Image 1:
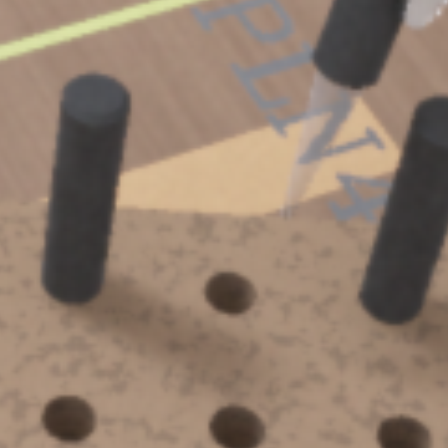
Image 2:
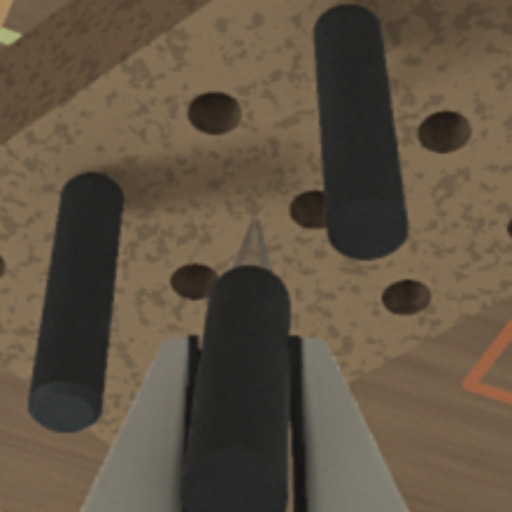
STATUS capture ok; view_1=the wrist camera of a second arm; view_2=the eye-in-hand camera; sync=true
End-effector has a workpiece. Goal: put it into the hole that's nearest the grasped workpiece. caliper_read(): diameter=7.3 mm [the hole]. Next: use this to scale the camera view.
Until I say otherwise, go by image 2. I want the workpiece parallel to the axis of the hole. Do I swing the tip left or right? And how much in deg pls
2 degrees left
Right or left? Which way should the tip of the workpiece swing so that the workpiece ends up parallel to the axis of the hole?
left
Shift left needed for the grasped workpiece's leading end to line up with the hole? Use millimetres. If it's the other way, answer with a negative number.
5.3
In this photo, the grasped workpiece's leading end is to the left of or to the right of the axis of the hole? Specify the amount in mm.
5.3 mm right
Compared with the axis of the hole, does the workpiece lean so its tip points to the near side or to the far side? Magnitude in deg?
21 degrees to the far side
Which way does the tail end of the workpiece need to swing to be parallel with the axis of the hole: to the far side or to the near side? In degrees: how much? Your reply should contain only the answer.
21 degrees to the far side
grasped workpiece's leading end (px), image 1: (285, 216)
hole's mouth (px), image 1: (230, 293)
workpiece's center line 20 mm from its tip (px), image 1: (337, 87)
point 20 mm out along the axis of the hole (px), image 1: (251, 201)
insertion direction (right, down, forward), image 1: [-0.06, 0.68, 0.73]
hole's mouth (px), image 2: (214, 113)
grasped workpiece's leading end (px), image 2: (255, 224)
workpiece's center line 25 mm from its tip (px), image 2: (248, 312)
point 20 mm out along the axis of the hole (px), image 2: (212, 214)
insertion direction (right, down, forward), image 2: [0.00, -0.56, 0.83]
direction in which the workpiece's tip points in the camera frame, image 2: [0.04, -0.23, 0.97]
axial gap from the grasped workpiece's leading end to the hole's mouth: 21.6 mm
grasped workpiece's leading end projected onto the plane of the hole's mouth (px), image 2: (254, 114)
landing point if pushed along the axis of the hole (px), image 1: (260, 315)
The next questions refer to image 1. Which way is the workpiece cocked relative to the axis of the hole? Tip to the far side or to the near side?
near side
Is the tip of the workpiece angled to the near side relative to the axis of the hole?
yes
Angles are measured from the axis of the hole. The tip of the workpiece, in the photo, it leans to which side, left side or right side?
left
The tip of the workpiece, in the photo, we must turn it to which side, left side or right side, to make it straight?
right
